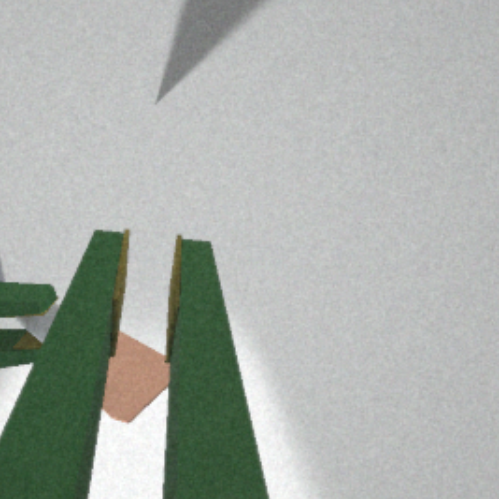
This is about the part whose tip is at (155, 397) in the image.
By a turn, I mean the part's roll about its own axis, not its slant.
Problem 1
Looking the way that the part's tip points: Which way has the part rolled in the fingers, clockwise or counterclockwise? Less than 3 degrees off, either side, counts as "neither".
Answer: clockwise
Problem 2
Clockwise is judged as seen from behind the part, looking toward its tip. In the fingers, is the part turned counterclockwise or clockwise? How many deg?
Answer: clockwise, 15.8 degrees
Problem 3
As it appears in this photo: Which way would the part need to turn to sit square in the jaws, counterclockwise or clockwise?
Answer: clockwise
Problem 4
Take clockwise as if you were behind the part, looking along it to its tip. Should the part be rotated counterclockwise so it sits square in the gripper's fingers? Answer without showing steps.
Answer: yes
